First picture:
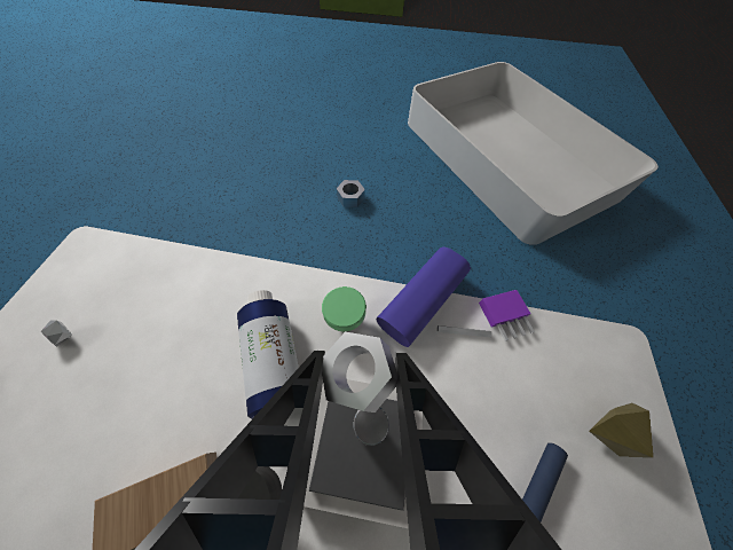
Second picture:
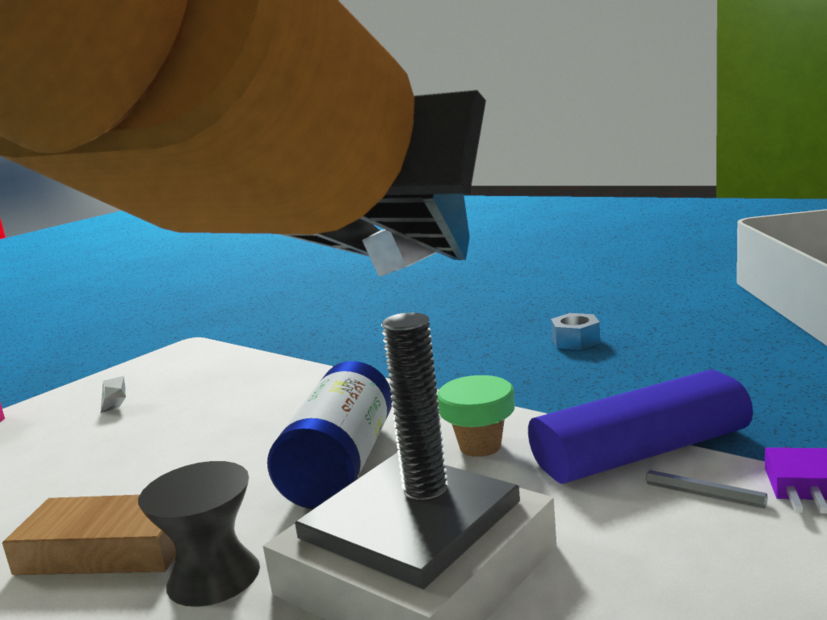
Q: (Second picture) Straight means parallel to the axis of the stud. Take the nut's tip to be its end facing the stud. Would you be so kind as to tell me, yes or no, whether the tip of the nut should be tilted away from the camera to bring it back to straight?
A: Yes
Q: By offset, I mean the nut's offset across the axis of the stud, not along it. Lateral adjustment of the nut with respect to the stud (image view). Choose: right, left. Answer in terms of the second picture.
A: Left
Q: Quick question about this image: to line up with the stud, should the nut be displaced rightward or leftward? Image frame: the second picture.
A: It should be displaced leftward.
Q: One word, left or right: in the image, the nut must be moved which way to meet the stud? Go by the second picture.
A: left
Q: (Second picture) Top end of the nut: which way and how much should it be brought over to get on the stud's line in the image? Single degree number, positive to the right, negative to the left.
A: 18°
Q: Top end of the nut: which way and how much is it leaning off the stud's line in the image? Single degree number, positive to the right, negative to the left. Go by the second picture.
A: -18°
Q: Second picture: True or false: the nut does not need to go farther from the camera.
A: True
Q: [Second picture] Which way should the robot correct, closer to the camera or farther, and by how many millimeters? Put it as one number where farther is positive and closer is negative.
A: -16.7 mm
